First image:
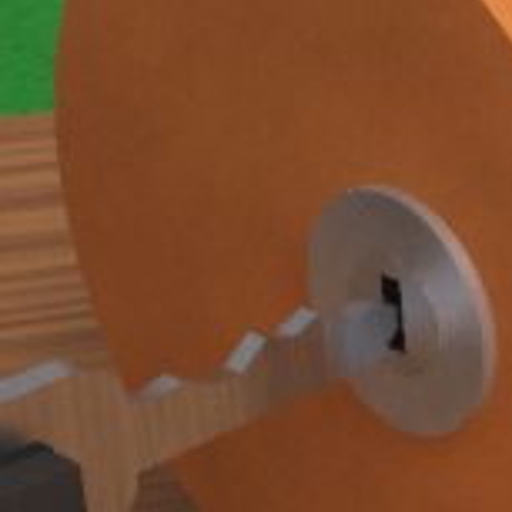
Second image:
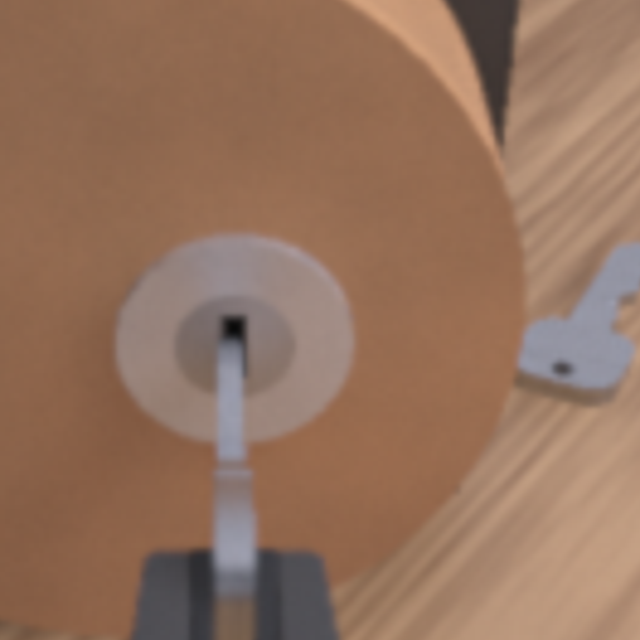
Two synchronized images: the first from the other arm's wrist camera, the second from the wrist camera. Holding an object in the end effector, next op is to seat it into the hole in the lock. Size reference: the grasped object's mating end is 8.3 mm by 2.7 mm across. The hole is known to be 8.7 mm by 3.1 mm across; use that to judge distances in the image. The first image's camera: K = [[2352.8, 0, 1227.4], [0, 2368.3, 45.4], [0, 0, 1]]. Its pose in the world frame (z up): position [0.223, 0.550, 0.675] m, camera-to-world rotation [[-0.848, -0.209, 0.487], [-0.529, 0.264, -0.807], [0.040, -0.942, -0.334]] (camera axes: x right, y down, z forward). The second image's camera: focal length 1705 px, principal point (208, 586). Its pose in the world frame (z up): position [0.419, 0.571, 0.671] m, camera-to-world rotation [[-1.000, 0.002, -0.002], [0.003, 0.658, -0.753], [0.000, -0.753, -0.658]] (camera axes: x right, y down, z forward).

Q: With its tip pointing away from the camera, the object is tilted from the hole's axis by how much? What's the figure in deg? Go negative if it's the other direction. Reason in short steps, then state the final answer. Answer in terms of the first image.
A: If it were straight, the object would be seen about 57° from end-on
It's seen about 57° from end-on
Its back end leans 57 - 57 = 0°
Final answer: 0

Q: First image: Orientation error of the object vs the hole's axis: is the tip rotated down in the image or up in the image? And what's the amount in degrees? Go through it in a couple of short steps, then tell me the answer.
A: Tip at (388, 313)
30 mm back along its center line: (134, 426)
If it were straight, that would be at (135, 424)
The difference has a component of 1.7 px down in the image
At about 10.4 px/mm, that's 1.7 / 10.4 = 0.2 mm
Its back end leans asin(0.2 / 30) = 0° that way
Final answer: 0 deg

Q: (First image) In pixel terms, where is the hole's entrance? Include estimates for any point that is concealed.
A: (393, 314)

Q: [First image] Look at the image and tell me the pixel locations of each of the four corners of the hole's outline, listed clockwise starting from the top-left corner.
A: (380, 273), (400, 280), (406, 354), (386, 347)

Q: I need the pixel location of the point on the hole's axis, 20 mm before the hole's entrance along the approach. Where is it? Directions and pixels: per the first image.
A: (230, 385)

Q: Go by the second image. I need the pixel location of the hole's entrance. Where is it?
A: (234, 347)

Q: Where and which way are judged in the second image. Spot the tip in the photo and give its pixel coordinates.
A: (229, 348)

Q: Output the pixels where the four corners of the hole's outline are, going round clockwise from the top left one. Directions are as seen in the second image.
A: (221, 315), (248, 315), (247, 378), (221, 378)

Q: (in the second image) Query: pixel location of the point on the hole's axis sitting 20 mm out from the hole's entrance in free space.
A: (237, 449)

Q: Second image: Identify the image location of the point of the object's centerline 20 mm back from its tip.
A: (231, 451)

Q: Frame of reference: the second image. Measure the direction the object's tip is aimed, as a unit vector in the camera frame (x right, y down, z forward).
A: [0.00, -0.66, 0.75]

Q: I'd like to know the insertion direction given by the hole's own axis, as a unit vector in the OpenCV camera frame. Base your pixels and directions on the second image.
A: [0.00, -0.66, 0.75]

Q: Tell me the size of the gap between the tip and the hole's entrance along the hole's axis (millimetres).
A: 0.2

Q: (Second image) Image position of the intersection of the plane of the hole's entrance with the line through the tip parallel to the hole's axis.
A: (229, 347)

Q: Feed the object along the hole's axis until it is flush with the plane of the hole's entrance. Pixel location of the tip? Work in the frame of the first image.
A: (389, 312)

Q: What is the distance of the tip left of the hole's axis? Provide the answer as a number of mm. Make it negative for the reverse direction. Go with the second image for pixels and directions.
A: 0.6
